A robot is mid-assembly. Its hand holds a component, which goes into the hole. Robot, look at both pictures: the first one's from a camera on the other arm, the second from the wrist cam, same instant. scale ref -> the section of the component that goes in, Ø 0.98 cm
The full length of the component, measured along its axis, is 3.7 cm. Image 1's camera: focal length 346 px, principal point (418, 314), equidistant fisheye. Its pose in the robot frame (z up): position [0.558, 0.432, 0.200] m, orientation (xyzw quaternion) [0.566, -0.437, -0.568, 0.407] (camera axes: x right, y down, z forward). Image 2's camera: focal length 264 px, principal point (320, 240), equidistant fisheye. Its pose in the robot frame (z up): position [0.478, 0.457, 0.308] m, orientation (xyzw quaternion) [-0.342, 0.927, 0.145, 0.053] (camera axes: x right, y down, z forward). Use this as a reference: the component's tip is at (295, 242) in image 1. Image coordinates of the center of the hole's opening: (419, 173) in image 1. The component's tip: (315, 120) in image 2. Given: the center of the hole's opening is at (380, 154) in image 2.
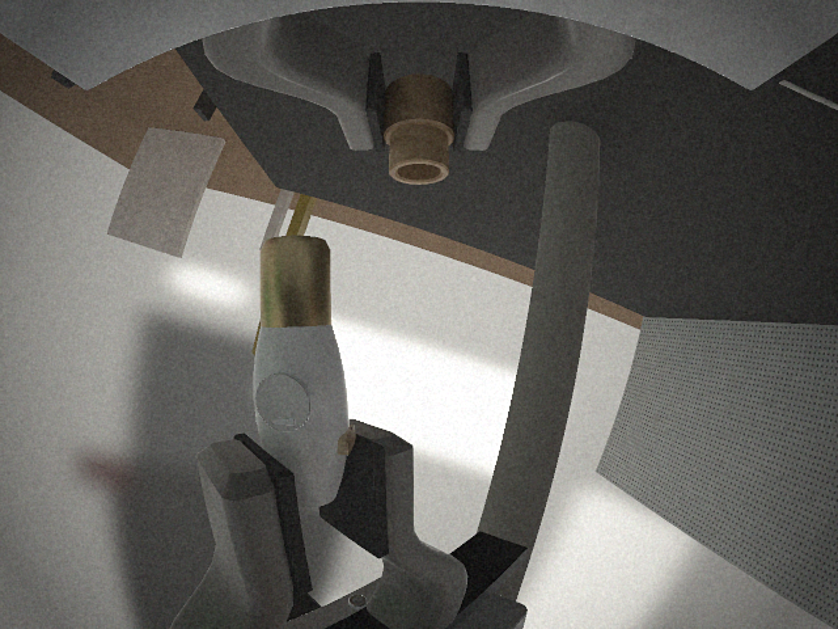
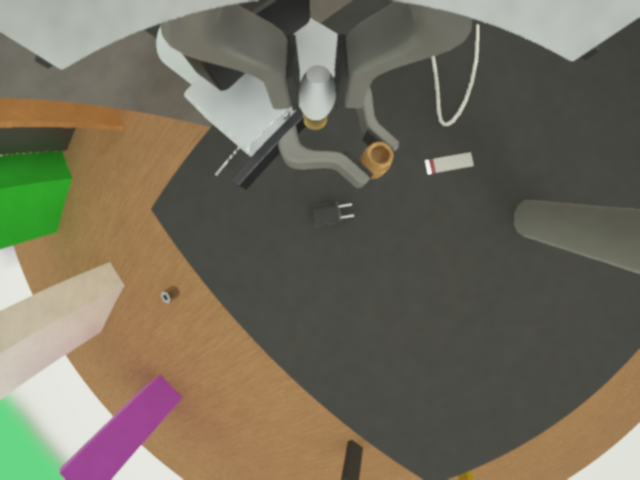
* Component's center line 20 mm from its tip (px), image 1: (299, 387)
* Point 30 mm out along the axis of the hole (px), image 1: (419, 303)
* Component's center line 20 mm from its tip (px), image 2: (316, 99)
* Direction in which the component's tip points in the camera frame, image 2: [-0.04, -0.03, 1.00]
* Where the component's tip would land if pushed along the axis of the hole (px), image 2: (315, 138)
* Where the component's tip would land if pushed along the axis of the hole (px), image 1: (310, 102)

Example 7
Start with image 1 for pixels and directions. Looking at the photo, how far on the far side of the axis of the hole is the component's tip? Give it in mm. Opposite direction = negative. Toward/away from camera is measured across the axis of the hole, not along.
-27.6

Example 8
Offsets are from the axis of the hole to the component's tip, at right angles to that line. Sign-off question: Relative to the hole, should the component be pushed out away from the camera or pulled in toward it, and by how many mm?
Out away from the camera, 27.6 mm

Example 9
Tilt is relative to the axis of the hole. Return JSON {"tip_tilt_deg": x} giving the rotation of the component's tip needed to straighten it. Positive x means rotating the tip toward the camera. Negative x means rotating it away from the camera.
{"tip_tilt_deg": -2}

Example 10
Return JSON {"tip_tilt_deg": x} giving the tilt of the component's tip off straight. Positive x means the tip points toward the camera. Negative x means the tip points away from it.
{"tip_tilt_deg": 2}
